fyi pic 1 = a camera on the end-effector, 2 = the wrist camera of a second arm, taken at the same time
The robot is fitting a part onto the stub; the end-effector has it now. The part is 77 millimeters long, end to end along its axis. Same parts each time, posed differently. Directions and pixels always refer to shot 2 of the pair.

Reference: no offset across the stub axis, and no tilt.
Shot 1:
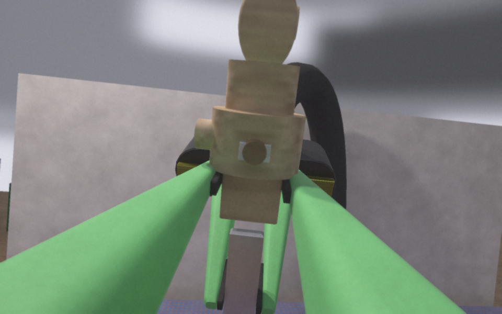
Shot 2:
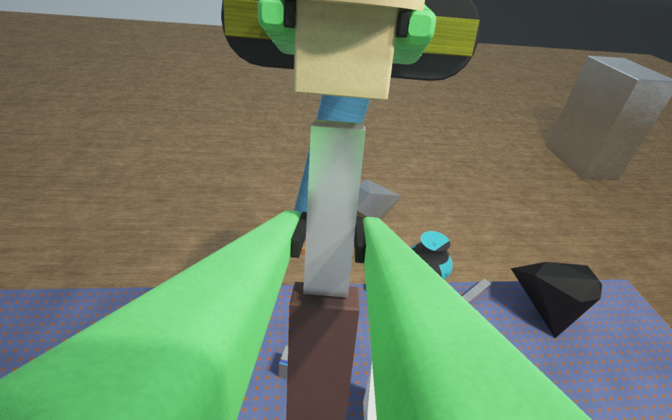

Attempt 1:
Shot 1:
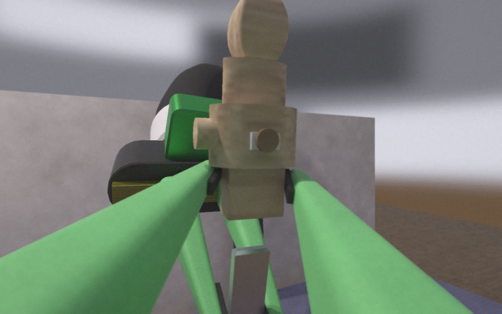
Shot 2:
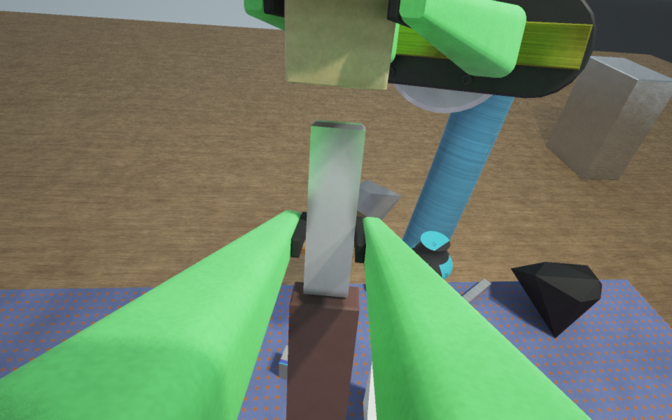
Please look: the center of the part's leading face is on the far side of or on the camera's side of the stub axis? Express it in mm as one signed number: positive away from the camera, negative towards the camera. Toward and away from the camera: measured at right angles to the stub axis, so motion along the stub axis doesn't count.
-5.4

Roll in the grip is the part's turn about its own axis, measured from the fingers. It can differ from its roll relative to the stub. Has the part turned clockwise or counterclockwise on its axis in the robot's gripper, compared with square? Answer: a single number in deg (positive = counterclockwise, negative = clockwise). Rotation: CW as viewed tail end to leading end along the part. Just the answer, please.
+21

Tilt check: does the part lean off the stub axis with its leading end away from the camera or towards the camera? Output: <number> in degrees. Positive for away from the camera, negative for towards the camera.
+9

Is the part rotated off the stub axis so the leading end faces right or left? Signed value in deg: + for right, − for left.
0

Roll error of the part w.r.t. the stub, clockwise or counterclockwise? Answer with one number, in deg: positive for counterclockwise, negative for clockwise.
0

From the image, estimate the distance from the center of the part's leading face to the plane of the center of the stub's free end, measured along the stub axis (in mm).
10.6 mm
